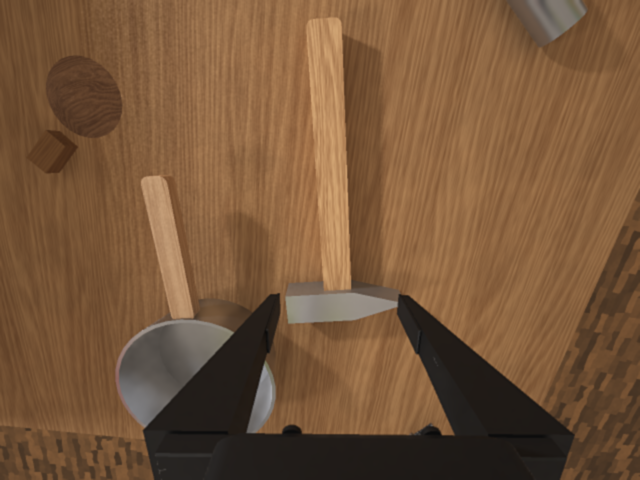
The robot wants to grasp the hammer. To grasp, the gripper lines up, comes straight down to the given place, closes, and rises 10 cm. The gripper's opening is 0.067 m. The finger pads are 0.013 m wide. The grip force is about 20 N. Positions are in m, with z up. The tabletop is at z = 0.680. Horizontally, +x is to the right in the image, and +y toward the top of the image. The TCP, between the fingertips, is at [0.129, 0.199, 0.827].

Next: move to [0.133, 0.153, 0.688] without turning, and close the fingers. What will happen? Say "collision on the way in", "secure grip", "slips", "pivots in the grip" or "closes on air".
secure grip

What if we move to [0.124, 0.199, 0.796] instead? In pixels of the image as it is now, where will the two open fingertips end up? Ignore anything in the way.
[279, 279] and [377, 280]

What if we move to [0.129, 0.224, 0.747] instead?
[293, 226] and [374, 227]
